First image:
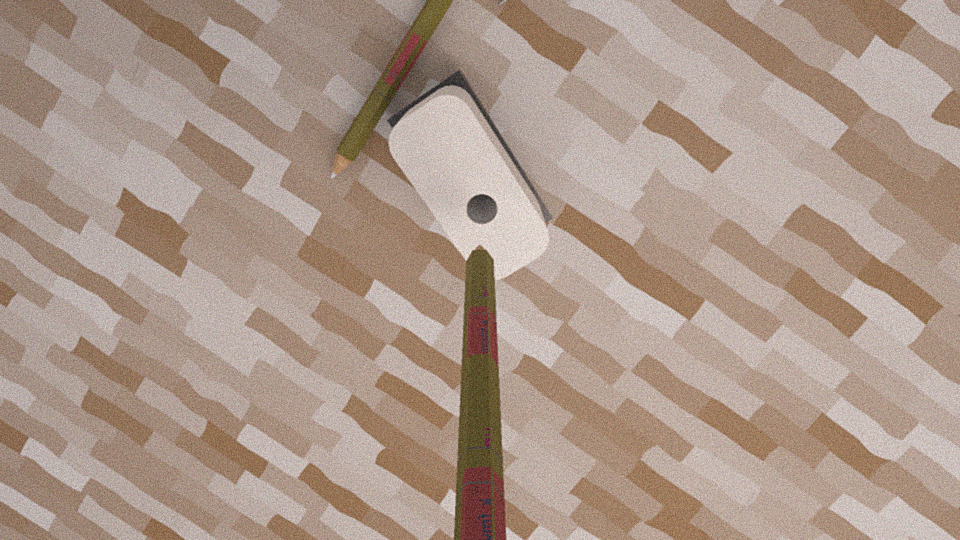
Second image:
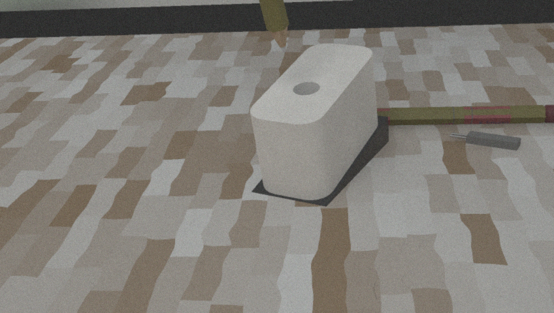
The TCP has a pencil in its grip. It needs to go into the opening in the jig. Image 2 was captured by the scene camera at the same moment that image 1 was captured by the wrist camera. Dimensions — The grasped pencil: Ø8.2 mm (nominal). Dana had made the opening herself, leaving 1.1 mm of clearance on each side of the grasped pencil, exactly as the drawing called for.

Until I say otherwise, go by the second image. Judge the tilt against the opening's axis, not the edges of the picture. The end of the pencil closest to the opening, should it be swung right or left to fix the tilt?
It should be swung left.
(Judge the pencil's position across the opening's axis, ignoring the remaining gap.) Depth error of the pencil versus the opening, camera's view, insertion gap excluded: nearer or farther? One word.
nearer
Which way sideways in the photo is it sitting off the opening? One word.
left
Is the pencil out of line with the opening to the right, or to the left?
left
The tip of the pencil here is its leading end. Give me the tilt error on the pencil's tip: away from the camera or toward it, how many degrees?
Away from the camera, 3°
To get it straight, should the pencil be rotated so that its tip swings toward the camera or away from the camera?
Toward the camera
